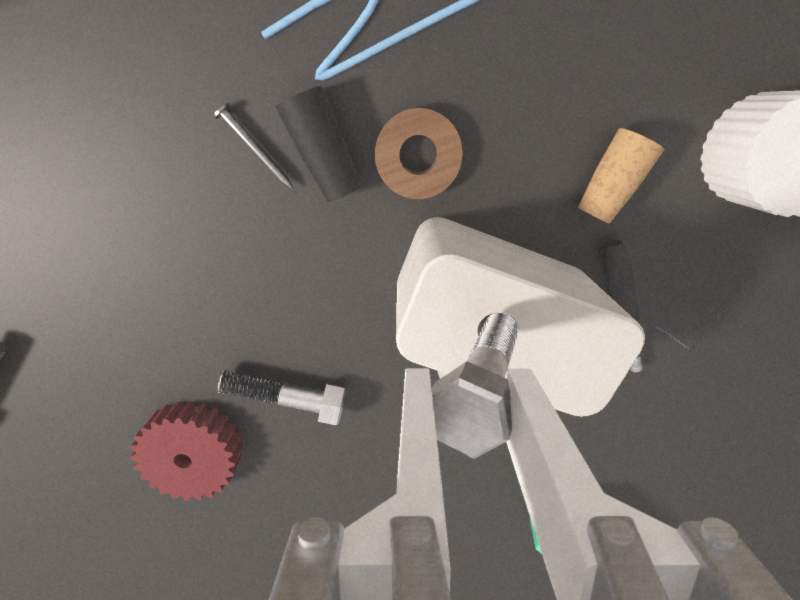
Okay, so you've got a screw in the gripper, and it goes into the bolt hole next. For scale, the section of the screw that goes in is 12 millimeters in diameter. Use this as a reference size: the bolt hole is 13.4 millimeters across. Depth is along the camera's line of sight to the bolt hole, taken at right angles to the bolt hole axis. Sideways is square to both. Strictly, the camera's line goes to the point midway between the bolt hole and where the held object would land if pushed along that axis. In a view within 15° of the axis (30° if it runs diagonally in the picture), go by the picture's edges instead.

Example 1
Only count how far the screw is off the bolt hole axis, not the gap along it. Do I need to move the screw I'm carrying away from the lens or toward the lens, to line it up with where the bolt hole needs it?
I need to move it away from the lens.

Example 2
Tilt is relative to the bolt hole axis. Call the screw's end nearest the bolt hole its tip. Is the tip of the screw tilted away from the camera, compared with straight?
Yes

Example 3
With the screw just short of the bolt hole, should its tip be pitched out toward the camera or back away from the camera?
Out toward the camera

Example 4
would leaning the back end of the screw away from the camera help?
yes

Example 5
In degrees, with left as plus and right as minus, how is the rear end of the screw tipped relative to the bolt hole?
+15.5°

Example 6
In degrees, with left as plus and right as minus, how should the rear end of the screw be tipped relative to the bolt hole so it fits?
-15.5°

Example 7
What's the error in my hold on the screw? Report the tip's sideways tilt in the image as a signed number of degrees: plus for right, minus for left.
15.5°

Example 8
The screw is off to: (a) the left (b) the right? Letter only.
b

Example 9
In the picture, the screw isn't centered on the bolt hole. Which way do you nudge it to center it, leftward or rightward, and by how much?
Leftward, 2.1 mm

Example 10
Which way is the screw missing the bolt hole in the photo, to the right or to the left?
It's missing it to the right.
